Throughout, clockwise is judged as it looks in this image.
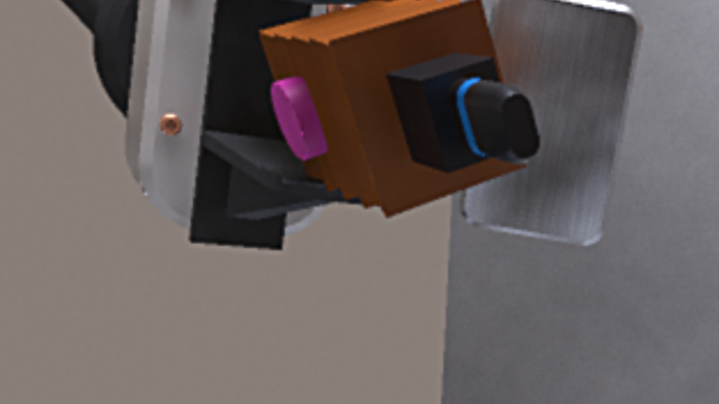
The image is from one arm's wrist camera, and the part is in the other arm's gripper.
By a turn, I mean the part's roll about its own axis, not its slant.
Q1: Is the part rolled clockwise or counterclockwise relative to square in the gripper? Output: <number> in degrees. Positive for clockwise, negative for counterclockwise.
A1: -25
